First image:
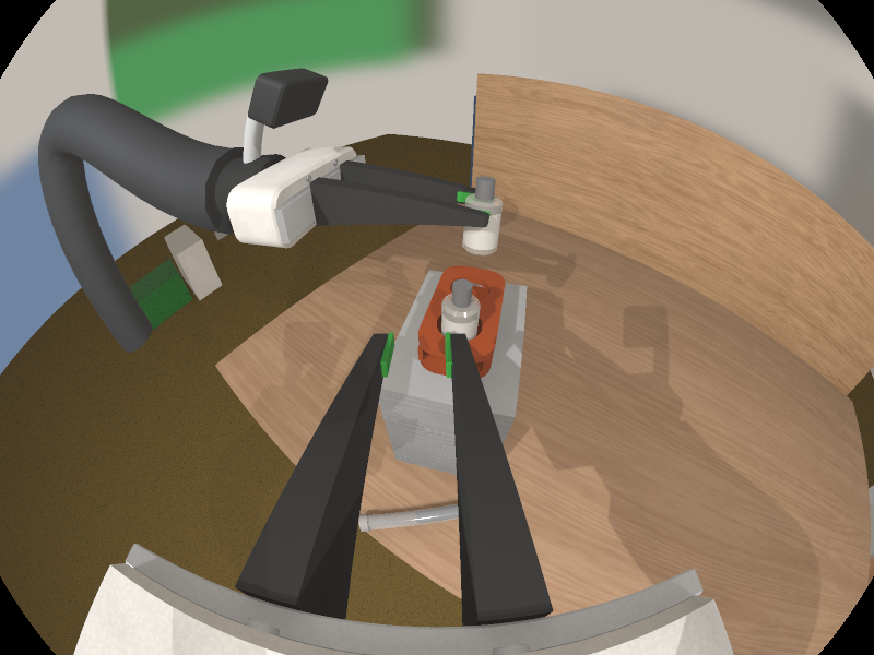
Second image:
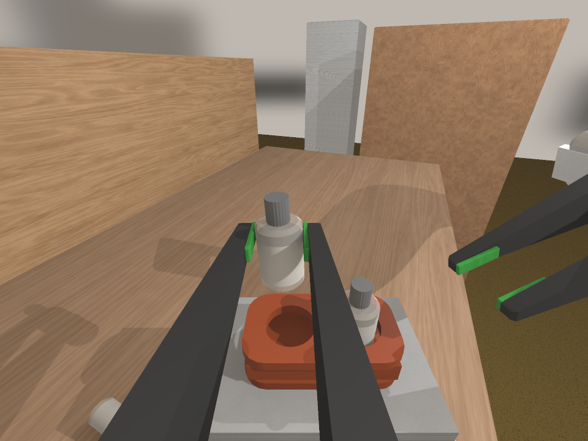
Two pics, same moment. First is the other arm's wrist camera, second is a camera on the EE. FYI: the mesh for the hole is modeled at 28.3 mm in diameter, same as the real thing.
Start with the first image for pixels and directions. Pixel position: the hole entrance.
(470, 288)
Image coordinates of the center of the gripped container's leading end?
(479, 249)
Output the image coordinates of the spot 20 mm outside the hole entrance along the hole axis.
(472, 264)
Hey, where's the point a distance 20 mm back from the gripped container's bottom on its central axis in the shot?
(482, 221)
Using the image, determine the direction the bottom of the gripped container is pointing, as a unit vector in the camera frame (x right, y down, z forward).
[-0.01, 0.73, 0.68]
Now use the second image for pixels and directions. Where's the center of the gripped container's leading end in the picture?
(283, 279)
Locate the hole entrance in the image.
(290, 324)
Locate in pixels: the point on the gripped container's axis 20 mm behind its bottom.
(280, 248)
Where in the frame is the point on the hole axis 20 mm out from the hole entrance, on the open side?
(290, 298)
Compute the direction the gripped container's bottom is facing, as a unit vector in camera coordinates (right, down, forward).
[0.04, 0.87, 0.49]
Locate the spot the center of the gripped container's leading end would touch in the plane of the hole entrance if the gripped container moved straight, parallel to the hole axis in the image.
(284, 319)
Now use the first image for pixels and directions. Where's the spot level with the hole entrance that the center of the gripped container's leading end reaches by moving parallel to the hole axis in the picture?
(475, 285)
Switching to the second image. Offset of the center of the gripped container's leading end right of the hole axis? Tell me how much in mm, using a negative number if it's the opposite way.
-3
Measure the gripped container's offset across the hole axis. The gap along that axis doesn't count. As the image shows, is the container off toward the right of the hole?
No
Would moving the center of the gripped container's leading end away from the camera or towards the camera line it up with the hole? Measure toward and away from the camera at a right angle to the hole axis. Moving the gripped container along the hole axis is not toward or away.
towards
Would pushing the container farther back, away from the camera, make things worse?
Yes
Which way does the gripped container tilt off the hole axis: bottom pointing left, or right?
right
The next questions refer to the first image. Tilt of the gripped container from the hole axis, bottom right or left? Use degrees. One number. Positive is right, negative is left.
0
